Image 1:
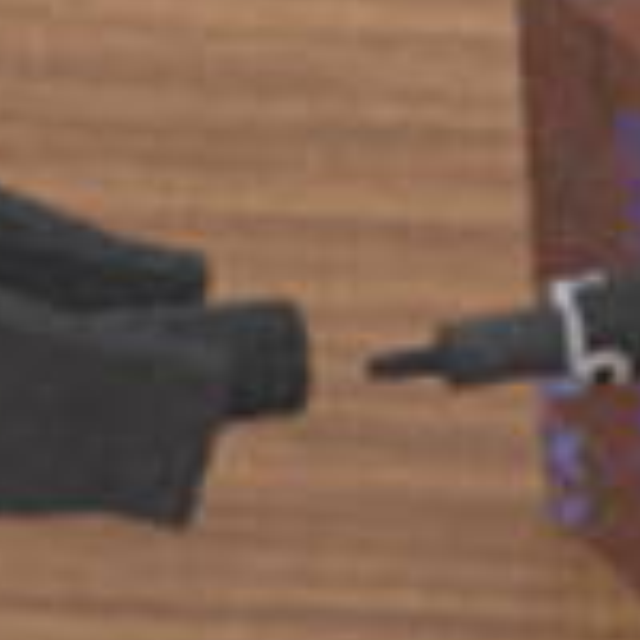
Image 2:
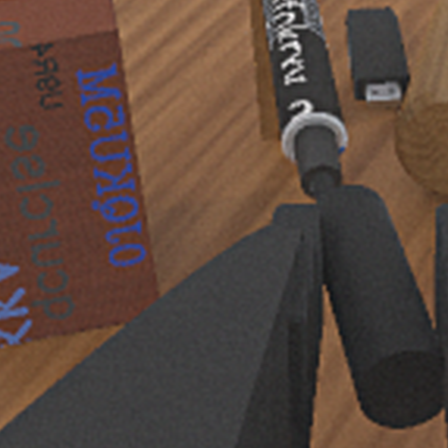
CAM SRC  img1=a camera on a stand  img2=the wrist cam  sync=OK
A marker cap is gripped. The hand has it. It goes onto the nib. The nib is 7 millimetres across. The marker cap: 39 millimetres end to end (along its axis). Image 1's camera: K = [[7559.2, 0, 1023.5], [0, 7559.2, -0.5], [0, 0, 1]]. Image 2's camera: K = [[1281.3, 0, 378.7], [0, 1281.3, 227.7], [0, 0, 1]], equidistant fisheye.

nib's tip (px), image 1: (366, 371)
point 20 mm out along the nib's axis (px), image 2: (343, 300)
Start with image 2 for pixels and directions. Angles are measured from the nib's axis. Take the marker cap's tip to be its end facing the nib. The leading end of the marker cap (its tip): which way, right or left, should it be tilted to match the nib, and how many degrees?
Right, 3.6°
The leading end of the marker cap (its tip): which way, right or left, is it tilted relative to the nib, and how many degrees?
Left, 3.6°
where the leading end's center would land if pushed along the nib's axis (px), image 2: (342, 189)
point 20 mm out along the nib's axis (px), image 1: (153, 407)
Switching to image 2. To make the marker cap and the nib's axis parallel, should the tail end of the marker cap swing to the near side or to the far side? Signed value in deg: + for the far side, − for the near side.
5.2
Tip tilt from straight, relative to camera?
5.2° away from the camera.
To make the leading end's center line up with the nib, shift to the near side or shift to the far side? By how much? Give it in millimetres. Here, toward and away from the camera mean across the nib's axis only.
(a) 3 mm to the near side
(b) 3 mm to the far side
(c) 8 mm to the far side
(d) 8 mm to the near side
b
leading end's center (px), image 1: (294, 356)
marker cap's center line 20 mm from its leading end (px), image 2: (375, 299)
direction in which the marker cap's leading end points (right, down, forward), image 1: [0.92, -0.07, 0.38]
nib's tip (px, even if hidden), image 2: (327, 211)
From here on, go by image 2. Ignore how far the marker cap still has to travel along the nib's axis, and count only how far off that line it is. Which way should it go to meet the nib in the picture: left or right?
Left
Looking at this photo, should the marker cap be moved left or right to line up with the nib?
It should be moved left.
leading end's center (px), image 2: (348, 218)
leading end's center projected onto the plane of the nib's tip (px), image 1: (370, 343)
